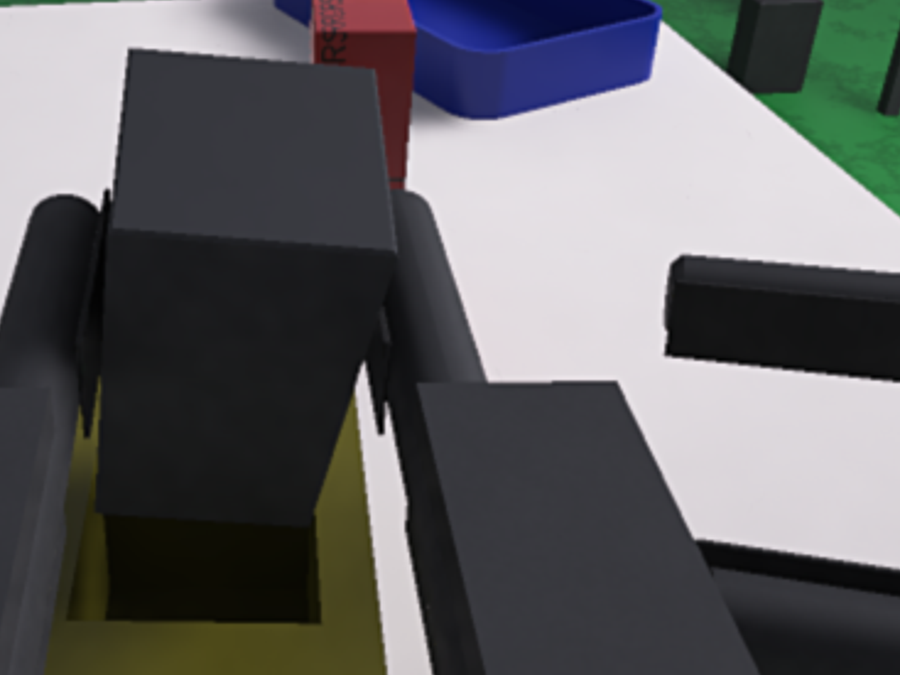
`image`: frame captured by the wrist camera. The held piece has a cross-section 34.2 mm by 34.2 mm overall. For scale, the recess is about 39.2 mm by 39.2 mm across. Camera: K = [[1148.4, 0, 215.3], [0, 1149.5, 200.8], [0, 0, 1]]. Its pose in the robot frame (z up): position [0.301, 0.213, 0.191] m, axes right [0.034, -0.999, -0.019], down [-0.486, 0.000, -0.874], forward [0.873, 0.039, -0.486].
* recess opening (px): (199,528)
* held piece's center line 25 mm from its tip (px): (219,340)
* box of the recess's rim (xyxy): [65, 448, 321, 624]
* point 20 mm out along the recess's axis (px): (195,435)
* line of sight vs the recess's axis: 45 deg
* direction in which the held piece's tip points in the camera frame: [-0.10, 0.69, 0.72]

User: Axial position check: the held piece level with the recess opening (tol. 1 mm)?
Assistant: no
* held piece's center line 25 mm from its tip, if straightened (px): (201,306)
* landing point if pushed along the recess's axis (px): (206,488)

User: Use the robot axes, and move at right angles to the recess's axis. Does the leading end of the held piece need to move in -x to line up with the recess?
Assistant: yes

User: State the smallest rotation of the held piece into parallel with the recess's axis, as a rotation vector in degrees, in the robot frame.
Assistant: [-7, 17, 0]

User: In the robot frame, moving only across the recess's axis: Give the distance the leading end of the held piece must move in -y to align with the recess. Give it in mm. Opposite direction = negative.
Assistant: -1

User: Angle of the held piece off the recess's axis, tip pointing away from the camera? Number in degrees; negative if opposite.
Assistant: 18

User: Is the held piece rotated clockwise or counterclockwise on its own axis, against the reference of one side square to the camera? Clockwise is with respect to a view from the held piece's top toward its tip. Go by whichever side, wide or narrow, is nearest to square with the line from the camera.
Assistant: counterclockwise

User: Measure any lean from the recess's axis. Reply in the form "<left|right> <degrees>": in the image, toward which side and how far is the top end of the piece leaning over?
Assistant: right 6

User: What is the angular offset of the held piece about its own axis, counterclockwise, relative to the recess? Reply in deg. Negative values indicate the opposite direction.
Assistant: 2

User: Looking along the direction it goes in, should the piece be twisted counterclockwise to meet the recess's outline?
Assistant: No.

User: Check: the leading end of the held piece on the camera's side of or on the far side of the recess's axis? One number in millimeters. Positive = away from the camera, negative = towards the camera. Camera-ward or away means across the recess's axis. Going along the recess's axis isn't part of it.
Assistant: 9
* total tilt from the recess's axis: 19 deg
